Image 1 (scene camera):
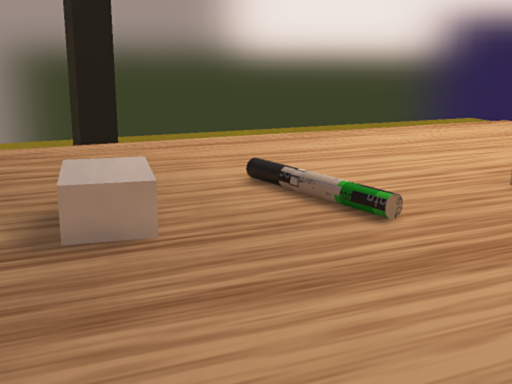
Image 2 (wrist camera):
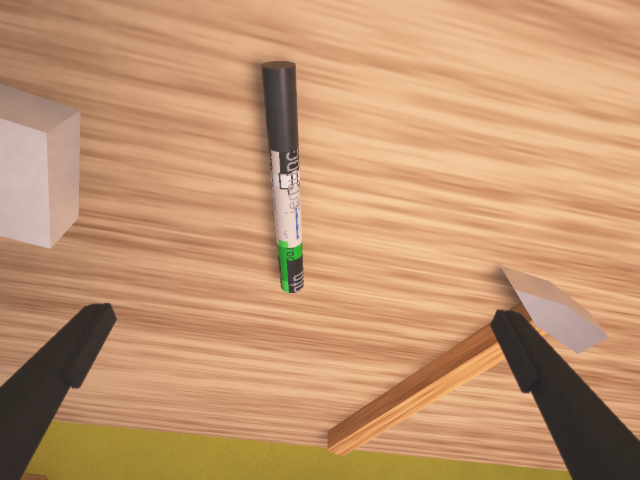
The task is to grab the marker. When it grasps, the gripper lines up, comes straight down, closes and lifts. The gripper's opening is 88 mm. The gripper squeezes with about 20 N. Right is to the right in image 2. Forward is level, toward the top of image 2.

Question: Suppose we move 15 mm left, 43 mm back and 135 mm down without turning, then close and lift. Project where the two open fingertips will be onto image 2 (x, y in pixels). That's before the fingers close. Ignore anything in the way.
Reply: (210, 189) and (362, 193)

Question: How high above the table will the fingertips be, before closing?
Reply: 5 mm

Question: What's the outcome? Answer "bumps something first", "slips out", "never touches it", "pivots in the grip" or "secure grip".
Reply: secure grip
